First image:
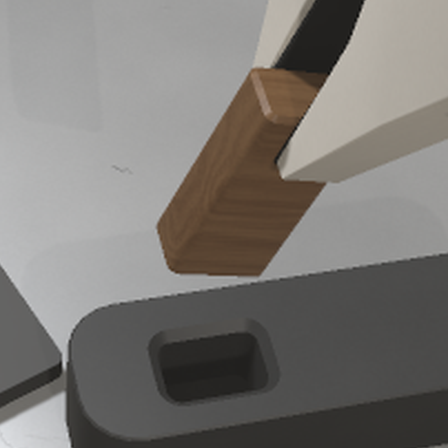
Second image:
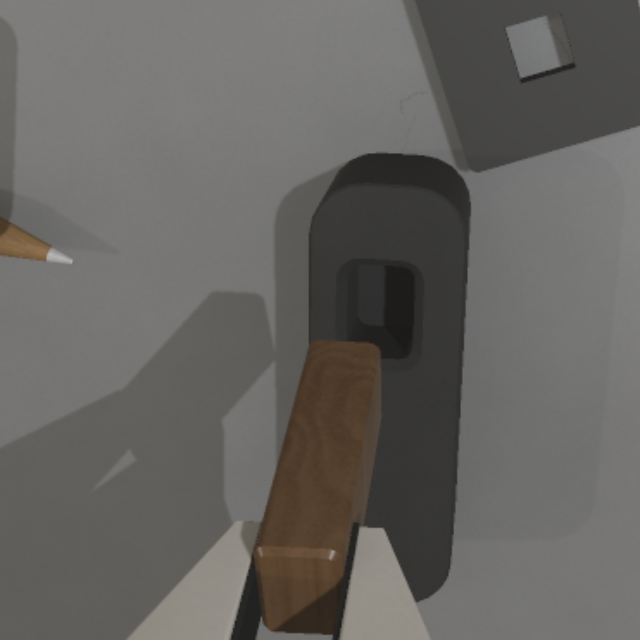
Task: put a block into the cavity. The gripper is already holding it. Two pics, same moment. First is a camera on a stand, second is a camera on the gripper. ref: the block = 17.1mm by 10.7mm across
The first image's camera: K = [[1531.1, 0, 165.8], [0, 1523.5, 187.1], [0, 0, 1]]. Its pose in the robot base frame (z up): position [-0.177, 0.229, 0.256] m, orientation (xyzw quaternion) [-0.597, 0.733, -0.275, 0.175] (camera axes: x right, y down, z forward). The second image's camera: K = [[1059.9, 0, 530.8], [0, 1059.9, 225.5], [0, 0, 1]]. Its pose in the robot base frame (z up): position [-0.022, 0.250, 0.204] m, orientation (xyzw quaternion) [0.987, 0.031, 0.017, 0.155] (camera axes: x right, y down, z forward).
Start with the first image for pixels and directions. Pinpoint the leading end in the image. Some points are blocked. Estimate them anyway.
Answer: [207, 251]
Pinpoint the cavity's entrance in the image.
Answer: [214, 361]
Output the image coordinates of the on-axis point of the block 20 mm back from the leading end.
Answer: [258, 174]
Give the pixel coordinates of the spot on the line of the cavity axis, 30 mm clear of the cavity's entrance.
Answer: [231, 266]
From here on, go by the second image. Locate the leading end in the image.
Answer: [346, 379]
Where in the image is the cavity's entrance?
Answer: [379, 316]
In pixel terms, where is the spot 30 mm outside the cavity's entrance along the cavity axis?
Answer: [358, 388]
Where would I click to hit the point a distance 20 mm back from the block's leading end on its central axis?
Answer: [324, 481]
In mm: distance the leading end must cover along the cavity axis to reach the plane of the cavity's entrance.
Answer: 37.0 mm
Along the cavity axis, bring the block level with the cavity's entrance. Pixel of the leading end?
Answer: [374, 291]
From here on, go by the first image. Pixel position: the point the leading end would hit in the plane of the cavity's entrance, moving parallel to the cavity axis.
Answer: [188, 369]
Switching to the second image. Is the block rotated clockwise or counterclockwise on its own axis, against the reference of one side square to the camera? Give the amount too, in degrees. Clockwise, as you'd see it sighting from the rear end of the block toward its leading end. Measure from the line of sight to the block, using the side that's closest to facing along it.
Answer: 10° counterclockwise
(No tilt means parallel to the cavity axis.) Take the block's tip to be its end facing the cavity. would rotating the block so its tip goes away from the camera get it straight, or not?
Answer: yes
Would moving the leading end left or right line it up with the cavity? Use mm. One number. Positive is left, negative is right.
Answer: -2.2
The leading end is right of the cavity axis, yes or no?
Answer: no
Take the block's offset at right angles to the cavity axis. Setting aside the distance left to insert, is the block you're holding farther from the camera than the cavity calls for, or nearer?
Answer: Nearer
